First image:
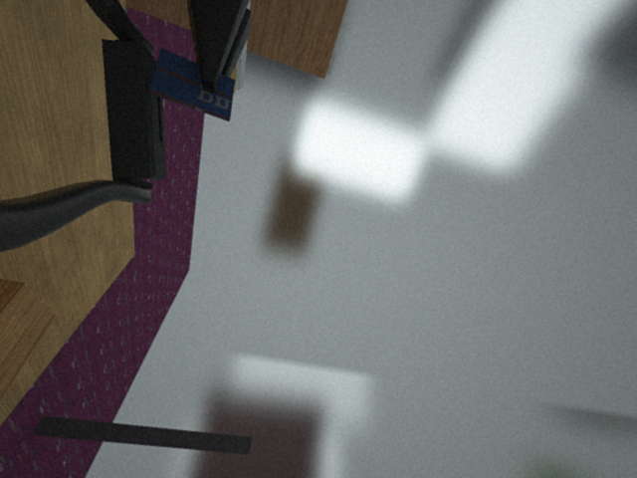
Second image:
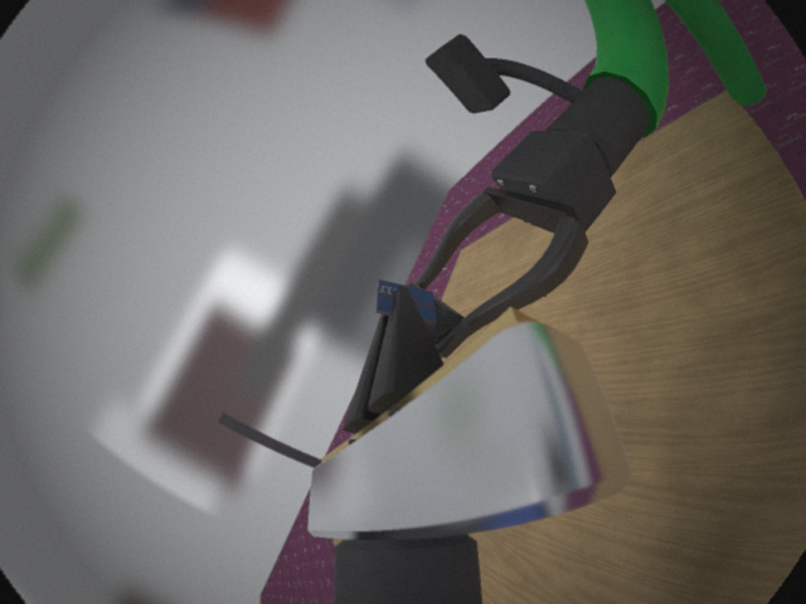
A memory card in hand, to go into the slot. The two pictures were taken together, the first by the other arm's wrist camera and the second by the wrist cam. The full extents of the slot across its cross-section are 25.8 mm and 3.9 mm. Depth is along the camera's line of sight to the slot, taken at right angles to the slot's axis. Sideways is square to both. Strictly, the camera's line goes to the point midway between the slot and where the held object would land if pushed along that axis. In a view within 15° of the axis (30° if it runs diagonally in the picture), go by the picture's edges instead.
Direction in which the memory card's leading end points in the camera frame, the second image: [0.96, 0.21, 0.19]
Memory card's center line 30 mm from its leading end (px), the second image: (380, 296)
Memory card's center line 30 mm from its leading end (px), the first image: (228, 98)
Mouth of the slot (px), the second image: (418, 312)
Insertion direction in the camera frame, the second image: [0.81, 0.37, 0.45]
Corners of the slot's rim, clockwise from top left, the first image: (156, 79), (159, 82), (162, 142), (159, 140)
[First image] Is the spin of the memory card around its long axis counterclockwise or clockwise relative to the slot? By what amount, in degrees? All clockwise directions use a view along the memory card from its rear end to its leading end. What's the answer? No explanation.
Clockwise, 29°
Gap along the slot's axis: 2 mm
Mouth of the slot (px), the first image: (159, 111)
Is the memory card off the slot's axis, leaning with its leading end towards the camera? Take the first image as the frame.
Yes
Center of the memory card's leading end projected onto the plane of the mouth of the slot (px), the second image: (436, 309)
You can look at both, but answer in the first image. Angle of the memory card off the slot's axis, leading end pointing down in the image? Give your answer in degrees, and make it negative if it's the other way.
-16
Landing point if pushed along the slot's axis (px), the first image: (151, 69)
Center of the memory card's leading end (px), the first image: (155, 69)
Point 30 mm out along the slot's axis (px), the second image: (375, 293)
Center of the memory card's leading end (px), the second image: (434, 308)
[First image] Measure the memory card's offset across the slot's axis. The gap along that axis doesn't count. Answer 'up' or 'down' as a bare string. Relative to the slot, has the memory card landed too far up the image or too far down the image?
up
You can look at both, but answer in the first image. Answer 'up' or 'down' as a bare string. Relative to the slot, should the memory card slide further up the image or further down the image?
down
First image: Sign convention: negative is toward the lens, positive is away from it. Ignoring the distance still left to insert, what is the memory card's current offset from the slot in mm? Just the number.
-4
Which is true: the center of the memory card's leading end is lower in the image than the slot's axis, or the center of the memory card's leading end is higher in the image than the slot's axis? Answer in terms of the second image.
Higher
